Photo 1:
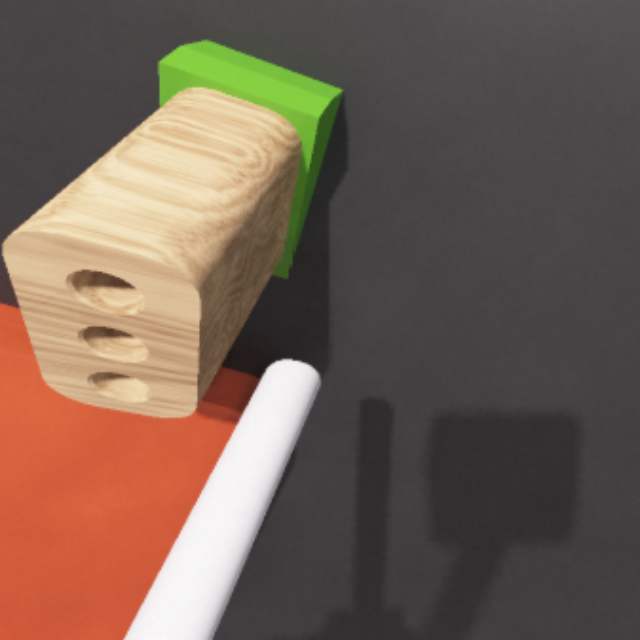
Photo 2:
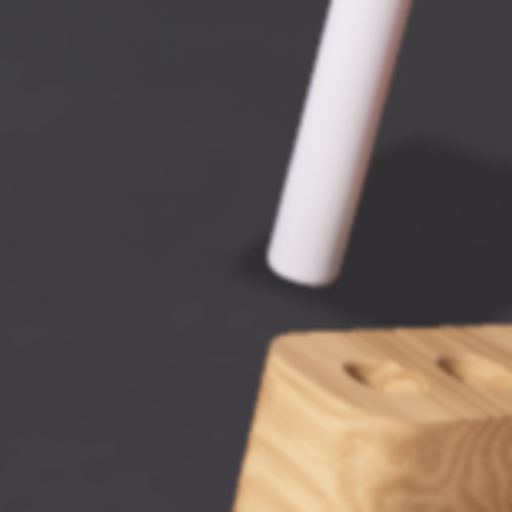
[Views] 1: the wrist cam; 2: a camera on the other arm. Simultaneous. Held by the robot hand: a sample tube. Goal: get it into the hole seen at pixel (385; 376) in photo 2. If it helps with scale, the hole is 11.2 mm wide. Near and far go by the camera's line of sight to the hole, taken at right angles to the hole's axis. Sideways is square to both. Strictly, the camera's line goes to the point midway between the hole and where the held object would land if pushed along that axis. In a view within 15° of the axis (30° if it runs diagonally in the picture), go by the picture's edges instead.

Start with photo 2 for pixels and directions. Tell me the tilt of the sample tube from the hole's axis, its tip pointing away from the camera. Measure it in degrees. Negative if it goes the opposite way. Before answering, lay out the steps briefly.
If it were straight, the sample tube would be seen about 72° from end-on
It's seen about 71° from end-on
Its rear end leans 72 - 71 = 1° closer to the camera, so its tip points farther from the camera
=> 1
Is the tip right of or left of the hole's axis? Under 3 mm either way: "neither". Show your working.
Tip at (301,270), hole at (385,376)
Gap along the axis ≈ 1.7 mm
Pushed straight in, it lands at (299,281)
Its miss has a component of 105.3 px left
Scale that way ≈ 6.95 px/mm
Offset = 105.3 / 6.95 = 15.2 mm
=> Left
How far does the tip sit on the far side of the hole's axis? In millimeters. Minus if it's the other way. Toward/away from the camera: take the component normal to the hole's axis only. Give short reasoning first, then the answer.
Photo 2: tip at (301,270), hole at (385,376)
Photo 1: tip at (295,373), hole at (106,293)
Let g be the gap along the axis, d the offset away from photo 2's camera, and s the offset to the right in photo 2
s ≈ -15.2 mm
In photo 2 it looks 12.3 mm out along the axis: 0.94 g + 0.34 d + 0.01 s = 12.3
In photo 1 it looks 34.9 mm across the axis (right is positive): 0.95 d - 0.31 s = 34.9
Solving: g = 1.8 mm, d = 31.8 mm
=> 31.8
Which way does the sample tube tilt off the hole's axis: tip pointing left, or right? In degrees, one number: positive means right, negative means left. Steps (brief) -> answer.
Tip at (301,270)
30 mm back along its center line: (350,82)
If it were straight, that would be at (345,79)
The difference has a component of 6.1 px right
At about 6.96 px/mm, that's 6.1 / 6.96 = 0.9 mm
Its rear end leans asin(0.9 / 30) = 2° that way, so its tip points left
=> -2
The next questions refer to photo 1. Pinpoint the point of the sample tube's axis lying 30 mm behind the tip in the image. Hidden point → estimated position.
(211,550)
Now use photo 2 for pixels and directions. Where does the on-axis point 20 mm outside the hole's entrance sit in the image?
(418,241)
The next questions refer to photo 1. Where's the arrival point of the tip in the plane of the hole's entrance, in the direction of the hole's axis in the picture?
(299,365)
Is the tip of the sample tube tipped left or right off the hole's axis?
Right
